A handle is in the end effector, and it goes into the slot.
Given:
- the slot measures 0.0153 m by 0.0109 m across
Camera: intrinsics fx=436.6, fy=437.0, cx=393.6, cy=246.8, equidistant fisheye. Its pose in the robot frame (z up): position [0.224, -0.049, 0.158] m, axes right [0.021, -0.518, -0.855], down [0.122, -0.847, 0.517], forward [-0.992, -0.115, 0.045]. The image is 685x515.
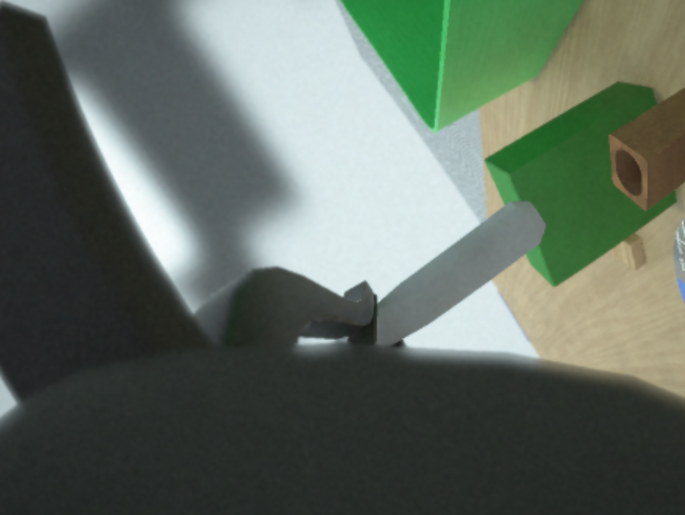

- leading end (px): (536, 213)
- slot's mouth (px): (628, 173)
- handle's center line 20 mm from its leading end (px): (475, 259)
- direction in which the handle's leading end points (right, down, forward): [0.79, -0.59, -0.15]
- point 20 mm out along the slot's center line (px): (573, 209)
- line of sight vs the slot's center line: 61°
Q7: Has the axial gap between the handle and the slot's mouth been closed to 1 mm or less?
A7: no
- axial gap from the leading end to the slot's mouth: 29.2 mm
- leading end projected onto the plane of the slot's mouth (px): (619, 160)
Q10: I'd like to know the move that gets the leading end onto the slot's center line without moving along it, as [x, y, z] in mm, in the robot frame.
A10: [1.3, -4.0, 0.0]
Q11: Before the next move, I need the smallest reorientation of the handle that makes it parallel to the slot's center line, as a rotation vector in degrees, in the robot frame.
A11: [-6, 6, 0]
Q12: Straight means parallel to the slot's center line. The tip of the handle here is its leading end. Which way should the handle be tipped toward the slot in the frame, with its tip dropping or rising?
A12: dropping
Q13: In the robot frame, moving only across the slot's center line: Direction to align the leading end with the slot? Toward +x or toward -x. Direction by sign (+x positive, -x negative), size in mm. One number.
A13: 1.3
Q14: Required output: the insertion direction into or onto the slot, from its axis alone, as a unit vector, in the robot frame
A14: [0.00, 0.00, -1.00]
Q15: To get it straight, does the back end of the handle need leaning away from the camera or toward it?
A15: Toward the camera
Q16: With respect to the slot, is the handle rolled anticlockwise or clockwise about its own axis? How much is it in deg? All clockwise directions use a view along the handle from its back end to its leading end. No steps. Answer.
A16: 26° anticlockwise
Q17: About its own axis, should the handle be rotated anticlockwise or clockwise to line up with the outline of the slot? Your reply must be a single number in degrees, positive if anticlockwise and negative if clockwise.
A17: -26
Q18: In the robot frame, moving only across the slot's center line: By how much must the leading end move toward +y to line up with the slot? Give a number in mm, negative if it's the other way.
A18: -4.0
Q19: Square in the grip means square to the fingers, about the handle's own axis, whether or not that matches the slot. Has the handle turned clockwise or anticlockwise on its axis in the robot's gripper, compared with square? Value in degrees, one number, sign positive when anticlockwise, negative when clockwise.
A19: -8
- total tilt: 8°
